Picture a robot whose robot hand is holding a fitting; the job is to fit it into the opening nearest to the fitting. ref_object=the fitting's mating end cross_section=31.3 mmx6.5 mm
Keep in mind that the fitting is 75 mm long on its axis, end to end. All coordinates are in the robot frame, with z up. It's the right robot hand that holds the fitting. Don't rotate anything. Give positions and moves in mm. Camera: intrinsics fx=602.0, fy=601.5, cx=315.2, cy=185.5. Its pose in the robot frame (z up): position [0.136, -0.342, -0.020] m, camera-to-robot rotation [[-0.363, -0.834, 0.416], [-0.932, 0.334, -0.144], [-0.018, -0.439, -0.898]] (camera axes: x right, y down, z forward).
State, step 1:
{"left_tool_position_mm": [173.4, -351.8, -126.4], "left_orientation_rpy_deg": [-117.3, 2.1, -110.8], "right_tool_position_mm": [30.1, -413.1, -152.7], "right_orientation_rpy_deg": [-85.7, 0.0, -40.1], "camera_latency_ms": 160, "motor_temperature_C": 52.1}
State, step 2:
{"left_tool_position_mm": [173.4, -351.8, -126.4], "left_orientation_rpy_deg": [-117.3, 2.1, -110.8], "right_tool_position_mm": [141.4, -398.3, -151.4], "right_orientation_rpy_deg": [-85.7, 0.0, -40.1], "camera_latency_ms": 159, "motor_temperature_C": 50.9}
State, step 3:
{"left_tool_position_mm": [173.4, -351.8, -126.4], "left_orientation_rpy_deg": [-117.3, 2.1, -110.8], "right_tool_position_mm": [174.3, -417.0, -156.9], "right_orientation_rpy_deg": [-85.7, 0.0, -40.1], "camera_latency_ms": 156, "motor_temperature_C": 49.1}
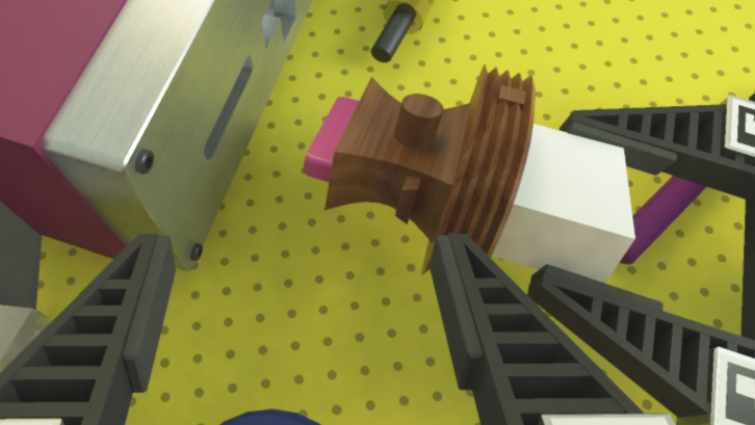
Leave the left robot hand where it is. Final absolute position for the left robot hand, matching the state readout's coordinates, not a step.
[173.4, -351.8, -126.4]
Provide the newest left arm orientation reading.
[-117.3, 2.1, -110.8]
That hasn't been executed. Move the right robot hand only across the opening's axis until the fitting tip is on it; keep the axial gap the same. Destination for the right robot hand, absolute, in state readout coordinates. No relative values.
[174.6, -417.3, -158.0]
